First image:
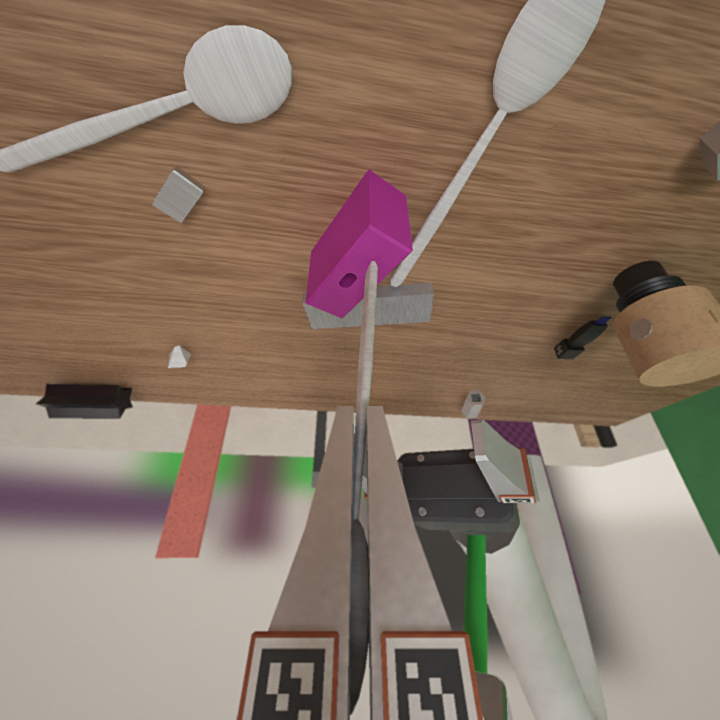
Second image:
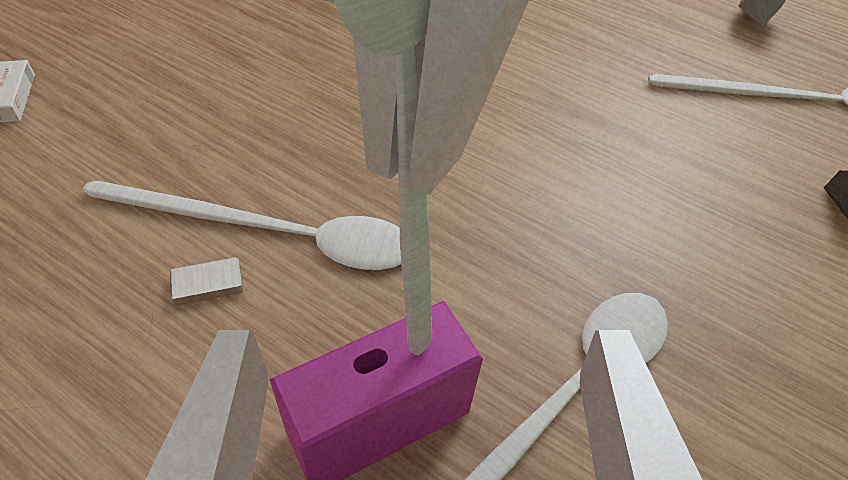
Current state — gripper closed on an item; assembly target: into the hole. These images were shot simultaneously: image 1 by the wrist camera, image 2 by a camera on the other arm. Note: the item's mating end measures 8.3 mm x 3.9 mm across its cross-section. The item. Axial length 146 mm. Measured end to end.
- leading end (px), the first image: [372, 264]
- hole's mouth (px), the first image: [347, 280]
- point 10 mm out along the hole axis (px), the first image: [347, 296]
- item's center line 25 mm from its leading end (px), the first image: [369, 308]
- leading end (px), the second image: [420, 349]
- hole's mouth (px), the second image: [370, 361]
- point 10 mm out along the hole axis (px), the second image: [370, 344]
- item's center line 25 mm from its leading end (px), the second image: [418, 303]
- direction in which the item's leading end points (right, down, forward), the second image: [0.02, 0.63, 0.78]
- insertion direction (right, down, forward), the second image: [-0.05, 0.62, 0.78]
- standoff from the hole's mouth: 0 mm
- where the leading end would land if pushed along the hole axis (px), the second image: [420, 349]
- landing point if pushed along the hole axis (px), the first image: [372, 264]

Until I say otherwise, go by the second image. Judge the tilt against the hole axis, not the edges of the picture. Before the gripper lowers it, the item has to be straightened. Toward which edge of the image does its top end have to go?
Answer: Right

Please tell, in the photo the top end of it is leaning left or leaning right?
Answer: left

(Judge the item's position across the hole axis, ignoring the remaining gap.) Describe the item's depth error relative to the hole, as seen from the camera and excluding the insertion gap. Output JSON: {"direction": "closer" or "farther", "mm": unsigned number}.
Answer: {"direction": "farther", "mm": 4}

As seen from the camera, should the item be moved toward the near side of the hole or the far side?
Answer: near

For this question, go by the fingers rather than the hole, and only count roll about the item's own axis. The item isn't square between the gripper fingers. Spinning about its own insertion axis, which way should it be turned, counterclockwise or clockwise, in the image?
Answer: counterclockwise

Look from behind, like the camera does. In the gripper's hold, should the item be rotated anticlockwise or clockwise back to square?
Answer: It should be rotated anticlockwise by 20 degrees.

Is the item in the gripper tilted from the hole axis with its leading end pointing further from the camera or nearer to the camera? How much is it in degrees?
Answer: 0°

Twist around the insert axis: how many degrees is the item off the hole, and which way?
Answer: 14°, counterclockwise

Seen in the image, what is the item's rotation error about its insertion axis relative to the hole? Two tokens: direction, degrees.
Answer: anticlockwise 14

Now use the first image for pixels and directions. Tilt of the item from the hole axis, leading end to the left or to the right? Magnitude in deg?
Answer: 4° right

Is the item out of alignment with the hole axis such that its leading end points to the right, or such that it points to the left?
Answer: right

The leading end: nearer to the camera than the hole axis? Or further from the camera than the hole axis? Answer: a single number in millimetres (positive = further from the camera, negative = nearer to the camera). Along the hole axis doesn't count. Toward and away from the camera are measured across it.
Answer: -10

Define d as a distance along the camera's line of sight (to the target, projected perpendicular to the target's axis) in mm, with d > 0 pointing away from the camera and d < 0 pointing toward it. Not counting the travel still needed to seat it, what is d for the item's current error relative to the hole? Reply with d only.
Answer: -10
